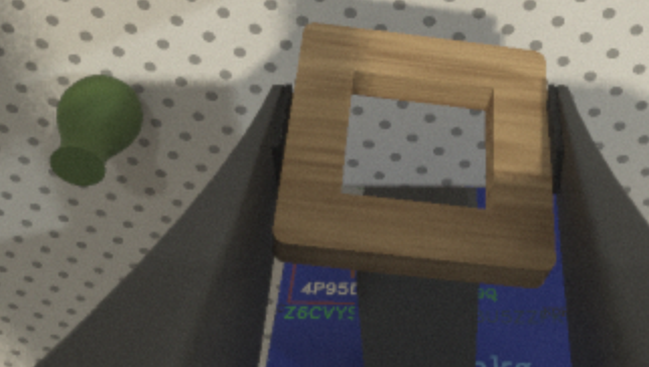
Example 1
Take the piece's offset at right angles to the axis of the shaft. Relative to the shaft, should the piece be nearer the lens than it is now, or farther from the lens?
Farther

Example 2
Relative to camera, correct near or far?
Far

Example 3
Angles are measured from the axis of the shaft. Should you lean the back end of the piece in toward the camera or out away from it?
away

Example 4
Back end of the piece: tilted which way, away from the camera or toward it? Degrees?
Toward the camera, 14.5°

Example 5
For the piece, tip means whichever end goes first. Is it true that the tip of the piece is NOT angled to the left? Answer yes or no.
no

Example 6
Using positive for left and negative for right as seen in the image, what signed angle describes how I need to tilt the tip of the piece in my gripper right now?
-9.1°
